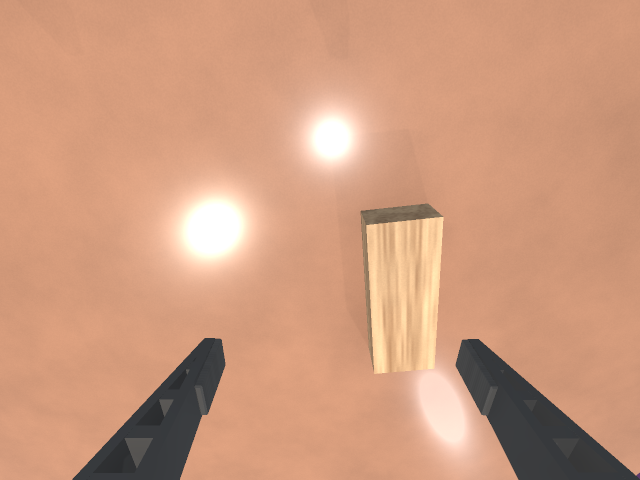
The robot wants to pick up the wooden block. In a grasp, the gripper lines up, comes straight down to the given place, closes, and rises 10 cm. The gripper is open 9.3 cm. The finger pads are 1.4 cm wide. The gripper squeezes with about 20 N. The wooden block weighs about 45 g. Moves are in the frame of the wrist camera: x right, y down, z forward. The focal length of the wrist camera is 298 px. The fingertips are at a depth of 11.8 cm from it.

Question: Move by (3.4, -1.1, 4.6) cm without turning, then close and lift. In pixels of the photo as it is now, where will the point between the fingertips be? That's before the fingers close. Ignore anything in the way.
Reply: (396, 301)

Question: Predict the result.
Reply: It's held firmly, and lifts cleanly.

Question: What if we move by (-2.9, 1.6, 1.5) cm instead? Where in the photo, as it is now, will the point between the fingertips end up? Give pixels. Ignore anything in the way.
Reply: (273, 376)

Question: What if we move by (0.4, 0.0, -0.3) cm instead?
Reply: (351, 355)
